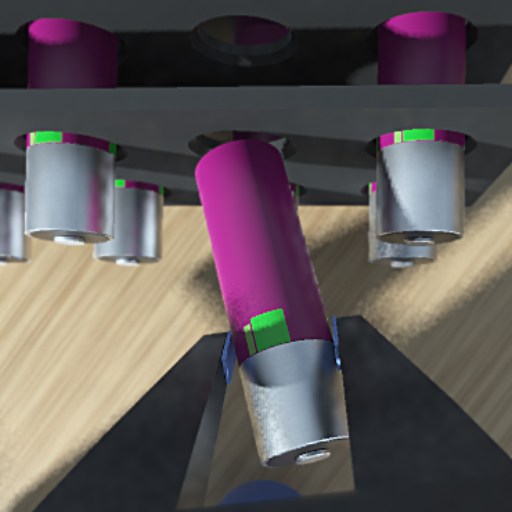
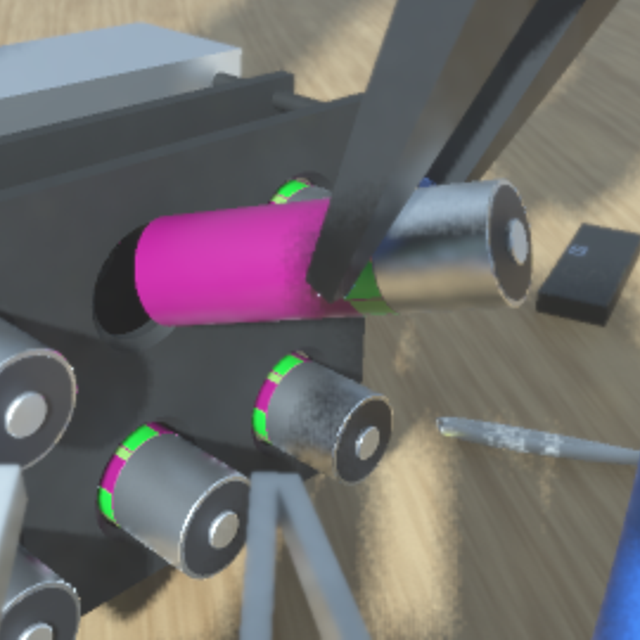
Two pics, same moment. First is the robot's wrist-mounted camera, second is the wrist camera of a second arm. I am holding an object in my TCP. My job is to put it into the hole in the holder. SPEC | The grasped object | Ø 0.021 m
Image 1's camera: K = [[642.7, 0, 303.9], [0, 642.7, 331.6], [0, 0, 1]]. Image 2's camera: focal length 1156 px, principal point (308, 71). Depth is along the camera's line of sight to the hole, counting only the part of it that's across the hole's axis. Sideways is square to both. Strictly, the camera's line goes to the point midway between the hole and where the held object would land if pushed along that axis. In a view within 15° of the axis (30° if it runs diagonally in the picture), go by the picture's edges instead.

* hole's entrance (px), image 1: (243, 148)
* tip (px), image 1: (238, 166)
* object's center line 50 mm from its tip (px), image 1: (288, 361)
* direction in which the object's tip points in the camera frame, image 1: [-0.24, -0.91, 0.33]
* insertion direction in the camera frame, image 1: [0.01, -1.00, 0.02]
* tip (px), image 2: (167, 270)
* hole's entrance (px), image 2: (147, 286)
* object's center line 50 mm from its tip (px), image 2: (401, 251)
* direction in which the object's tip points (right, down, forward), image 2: [-0.87, 0.15, 0.48]
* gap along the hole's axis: 6 mm
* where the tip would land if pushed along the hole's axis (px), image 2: (147, 261)
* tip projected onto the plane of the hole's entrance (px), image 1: (239, 141)
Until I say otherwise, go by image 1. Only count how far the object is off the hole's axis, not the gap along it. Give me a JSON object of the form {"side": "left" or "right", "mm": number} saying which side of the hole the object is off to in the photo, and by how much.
{"side": "left", "mm": 1}
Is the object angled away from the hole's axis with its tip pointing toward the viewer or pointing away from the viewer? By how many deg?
away, 20 degrees
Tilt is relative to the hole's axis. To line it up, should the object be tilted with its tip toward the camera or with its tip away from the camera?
Tilt it 20° with its tip toward the camera.
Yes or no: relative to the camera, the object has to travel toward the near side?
No
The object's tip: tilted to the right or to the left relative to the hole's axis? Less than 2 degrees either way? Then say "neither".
left
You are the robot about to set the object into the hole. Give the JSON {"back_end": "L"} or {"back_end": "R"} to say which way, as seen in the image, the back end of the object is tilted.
{"back_end": "R"}
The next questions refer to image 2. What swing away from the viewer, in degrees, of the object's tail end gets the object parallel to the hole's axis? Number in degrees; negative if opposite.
-3
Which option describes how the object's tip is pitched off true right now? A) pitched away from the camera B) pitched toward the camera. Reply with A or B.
B
